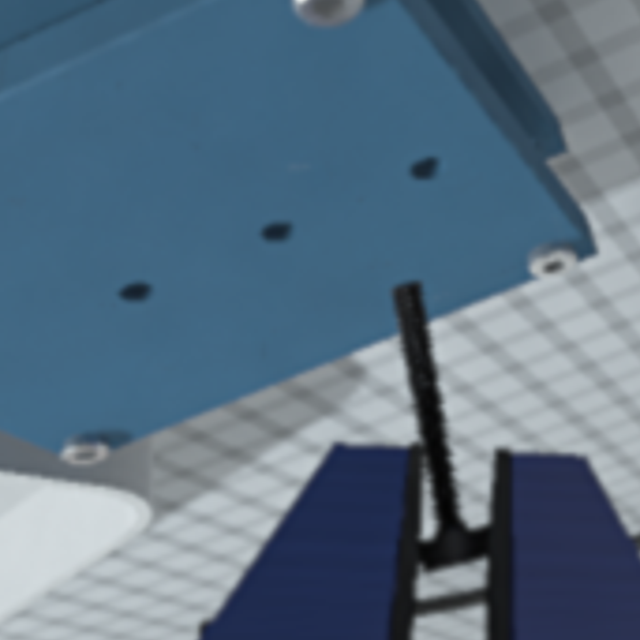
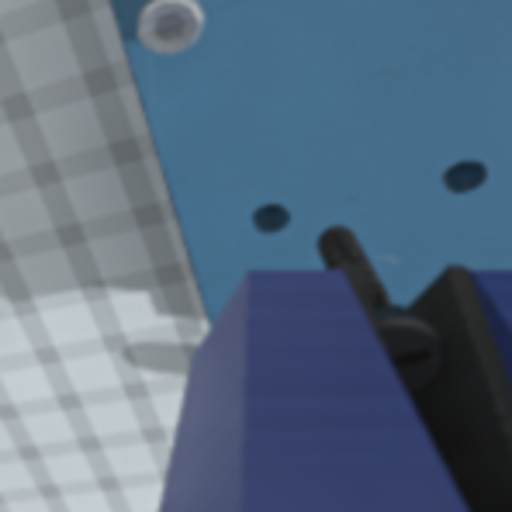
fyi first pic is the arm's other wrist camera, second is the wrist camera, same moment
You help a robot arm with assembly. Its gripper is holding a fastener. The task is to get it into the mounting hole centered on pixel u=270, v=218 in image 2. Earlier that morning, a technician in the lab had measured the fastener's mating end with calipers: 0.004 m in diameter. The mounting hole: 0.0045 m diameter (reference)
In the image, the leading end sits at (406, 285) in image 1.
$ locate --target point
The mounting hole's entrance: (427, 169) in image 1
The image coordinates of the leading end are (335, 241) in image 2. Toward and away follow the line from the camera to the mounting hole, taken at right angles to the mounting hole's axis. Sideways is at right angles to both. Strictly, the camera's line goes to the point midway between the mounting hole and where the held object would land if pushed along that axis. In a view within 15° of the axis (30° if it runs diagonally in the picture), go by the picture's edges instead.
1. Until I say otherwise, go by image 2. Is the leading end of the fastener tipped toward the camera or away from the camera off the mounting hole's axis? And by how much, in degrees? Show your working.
If it were straight, the fastener would be seen about 39° from end-on
It's seen about 22° from end-on
Its rear end leans 39 - 22 = 17° toward the camera, so its leading end points away from the camera
Answer: Away, 17°

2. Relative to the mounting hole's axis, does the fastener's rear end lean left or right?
Right

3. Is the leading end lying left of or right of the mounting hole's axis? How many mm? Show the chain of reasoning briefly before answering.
Leading end at (335, 241), mounting hole at (270, 218)
Gap along the axis ≈ 11.4 mm
Pushed straight in, it lands at (324, 181)
Its miss has a component of 59.1 px right
Scale that way ≈ 9.31 px/mm
Offset = 59.1 / 9.31 = 6.3 mm
Answer: Right, 6.3 mm

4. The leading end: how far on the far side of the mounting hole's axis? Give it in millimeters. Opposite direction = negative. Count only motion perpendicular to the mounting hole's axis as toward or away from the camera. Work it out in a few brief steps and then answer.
Image 2: leading end at (335, 241), mounting hole at (270, 218)
Image 1: leading end at (406, 285), mounting hole at (427, 169)
Let g be the gap along the axis, d the offset away from image 2's camera, and s the offset to the right in image 2
s ≈ 6.3 mm
In image 2 it looks 3.5 mm out along the axis: 0.6 g + 0.8 d - 0.03 s = 3.5
In image 1 it looks 12.6 mm out along the axis: 0.82 g - 0.55 d + 0.17 s = 12.6
Solving: g = 11.4 mm, d = -3.9 mm
Answer: -3.9
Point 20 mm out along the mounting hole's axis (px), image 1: (456, 321)
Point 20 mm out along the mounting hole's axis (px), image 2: (284, 329)
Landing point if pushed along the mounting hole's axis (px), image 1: (393, 203)

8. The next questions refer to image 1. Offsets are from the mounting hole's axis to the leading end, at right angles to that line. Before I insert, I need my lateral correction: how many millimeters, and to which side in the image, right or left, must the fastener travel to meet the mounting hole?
4.8 mm, right

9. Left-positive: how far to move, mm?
-4.8 mm
